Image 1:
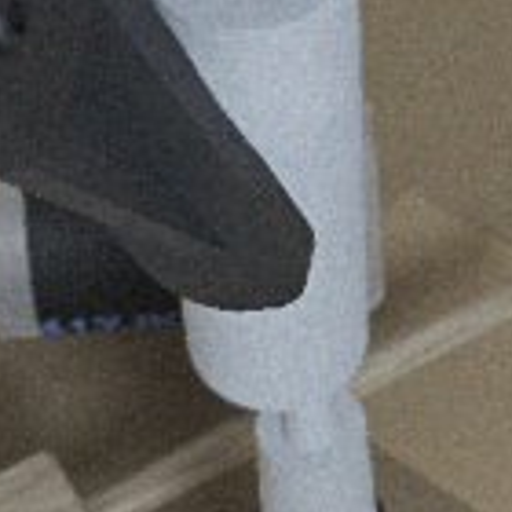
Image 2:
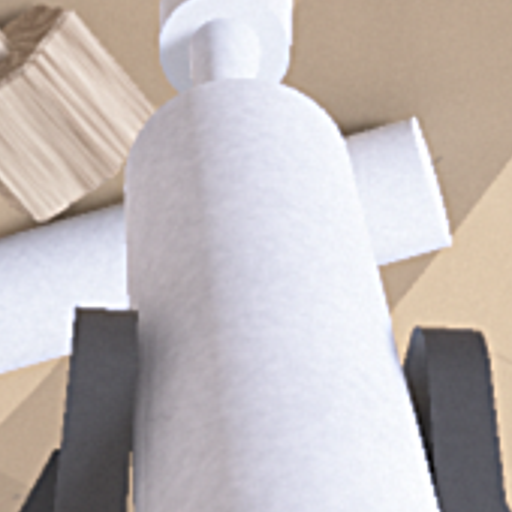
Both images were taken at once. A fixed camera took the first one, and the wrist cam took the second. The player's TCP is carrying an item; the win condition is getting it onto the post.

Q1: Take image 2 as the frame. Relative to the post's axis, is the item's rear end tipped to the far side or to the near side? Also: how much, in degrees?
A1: 1 degree to the near side
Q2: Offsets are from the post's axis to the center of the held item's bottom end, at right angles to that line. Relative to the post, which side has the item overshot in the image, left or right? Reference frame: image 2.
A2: Right
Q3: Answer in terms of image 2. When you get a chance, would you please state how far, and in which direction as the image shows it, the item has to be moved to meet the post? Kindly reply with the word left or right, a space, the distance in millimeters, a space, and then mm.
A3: left 1.1 mm
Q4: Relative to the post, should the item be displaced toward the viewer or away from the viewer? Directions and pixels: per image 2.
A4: Toward the viewer
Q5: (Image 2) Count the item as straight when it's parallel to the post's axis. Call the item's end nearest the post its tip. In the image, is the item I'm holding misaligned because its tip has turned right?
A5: No
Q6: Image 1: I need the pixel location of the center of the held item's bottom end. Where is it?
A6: (277, 332)
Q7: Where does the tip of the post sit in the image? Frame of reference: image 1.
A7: (304, 354)
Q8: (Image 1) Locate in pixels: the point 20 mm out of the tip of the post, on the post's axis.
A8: (291, 207)
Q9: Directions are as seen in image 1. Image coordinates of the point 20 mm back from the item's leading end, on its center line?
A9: (266, 197)
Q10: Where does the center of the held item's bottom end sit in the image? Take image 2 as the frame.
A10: (237, 179)
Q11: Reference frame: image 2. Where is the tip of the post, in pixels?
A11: (221, 121)
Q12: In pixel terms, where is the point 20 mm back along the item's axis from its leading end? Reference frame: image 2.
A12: (261, 347)
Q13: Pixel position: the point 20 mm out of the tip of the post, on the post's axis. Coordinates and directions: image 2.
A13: (216, 283)
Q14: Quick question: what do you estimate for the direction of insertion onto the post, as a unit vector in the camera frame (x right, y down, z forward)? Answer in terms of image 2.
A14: [-0.02, -0.46, 0.89]
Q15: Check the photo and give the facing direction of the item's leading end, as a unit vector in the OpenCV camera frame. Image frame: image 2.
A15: [-0.09, -0.43, 0.90]
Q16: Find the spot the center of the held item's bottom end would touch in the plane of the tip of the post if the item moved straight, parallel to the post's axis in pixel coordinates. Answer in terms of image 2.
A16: (238, 145)
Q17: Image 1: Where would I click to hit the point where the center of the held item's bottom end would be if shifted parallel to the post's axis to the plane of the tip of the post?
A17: (281, 364)
